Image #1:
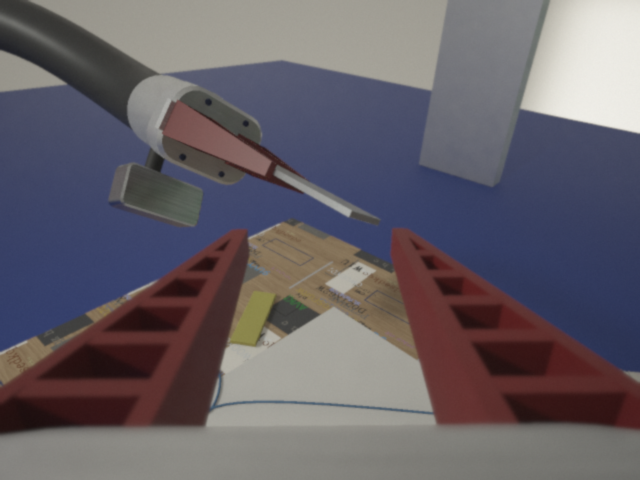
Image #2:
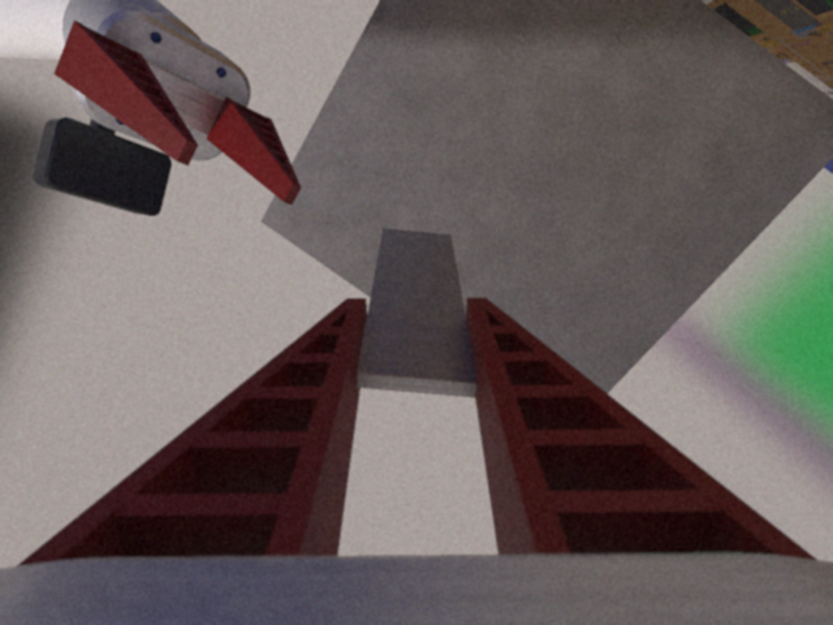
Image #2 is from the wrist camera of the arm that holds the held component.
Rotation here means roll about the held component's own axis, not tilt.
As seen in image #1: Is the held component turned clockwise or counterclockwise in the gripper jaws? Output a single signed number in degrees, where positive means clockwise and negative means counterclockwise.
-6
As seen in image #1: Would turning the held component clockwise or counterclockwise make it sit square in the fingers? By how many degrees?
6° clockwise
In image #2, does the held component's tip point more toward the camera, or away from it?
Away
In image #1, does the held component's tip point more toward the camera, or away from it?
Toward
